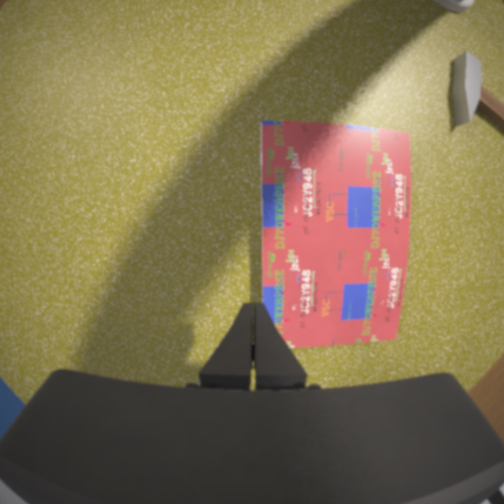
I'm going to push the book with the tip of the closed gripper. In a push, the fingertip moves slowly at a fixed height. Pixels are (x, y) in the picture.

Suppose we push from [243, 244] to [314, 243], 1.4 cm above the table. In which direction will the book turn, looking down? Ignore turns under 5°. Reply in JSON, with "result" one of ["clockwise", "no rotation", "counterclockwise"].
{"result": "no rotation"}
